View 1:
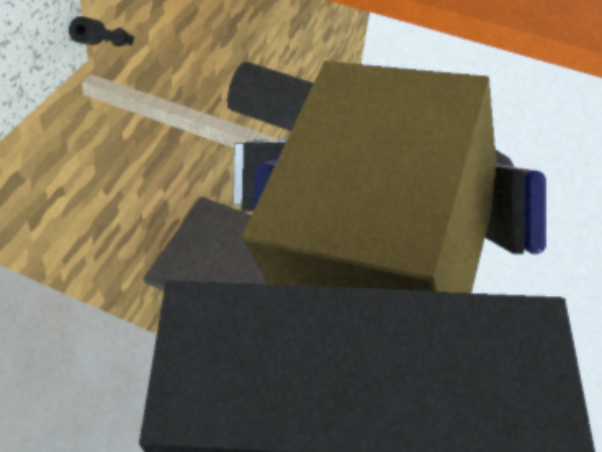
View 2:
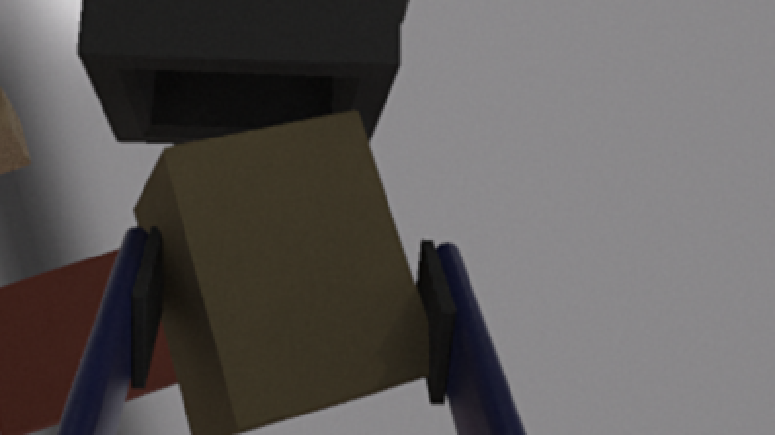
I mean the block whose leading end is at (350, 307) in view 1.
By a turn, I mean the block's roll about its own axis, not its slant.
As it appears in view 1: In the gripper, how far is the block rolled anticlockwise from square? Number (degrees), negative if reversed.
+15
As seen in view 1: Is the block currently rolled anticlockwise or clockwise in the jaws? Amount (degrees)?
15 degrees anticlockwise
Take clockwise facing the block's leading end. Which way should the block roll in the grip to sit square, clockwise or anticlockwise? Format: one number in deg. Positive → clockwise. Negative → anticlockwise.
+15
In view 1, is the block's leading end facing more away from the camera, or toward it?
Toward
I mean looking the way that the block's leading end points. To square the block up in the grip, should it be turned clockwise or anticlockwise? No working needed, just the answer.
Anticlockwise
